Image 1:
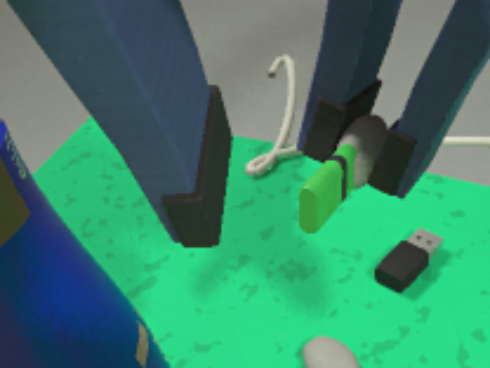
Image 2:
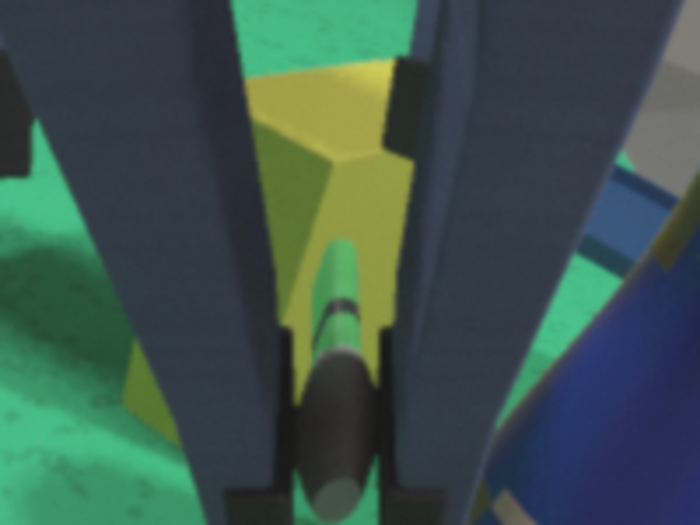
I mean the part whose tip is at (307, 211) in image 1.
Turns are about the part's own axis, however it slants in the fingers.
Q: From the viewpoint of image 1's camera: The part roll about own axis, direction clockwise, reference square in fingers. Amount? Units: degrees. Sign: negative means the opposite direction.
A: -15
